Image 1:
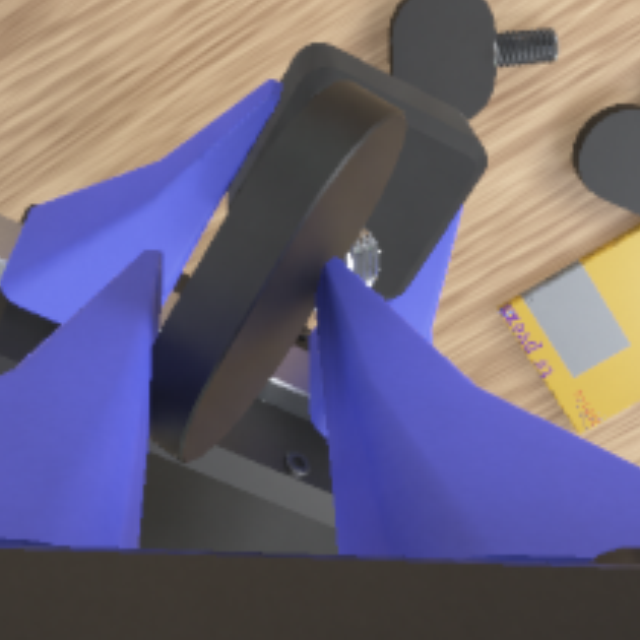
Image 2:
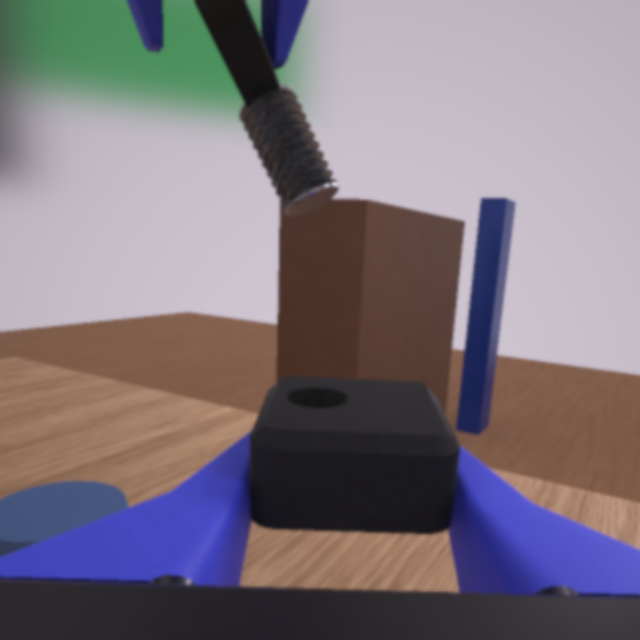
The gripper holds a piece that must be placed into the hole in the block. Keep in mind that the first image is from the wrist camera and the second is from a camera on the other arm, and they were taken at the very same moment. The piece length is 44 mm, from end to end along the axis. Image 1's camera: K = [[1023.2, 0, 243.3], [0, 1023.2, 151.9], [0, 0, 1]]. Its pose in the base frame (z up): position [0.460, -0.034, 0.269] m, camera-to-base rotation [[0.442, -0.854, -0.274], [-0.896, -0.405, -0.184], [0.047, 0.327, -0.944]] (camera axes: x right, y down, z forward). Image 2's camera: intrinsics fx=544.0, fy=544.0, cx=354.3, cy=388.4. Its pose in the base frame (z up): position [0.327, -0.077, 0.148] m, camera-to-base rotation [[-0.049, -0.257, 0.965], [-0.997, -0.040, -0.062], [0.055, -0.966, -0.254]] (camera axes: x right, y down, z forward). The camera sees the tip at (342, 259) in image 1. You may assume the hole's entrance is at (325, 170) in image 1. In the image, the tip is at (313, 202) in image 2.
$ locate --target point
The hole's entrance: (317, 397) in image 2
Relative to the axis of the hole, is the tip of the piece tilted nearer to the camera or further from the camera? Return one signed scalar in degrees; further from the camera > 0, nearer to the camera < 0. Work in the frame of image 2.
-14.9
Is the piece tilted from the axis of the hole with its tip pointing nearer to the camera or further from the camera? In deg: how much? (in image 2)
14.9° nearer
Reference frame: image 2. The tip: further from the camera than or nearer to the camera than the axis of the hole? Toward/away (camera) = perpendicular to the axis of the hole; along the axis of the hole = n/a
further
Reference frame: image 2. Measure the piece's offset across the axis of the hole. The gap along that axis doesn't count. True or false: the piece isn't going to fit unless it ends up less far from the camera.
True
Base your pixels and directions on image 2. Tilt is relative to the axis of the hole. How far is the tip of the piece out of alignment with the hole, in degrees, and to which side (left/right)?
27.8 degrees, right
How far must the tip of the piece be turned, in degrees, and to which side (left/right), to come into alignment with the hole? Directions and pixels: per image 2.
27.8 degrees, left
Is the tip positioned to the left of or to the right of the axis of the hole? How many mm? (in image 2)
1.7 mm left
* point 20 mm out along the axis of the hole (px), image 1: (338, 227)
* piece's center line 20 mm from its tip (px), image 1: (300, 267)
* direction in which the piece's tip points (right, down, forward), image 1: [0.31, 0.05, 0.95]
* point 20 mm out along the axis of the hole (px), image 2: (321, 284)
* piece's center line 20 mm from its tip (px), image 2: (257, 85)
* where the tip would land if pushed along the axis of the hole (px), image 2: (308, 394)
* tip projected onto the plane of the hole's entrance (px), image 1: (320, 158)
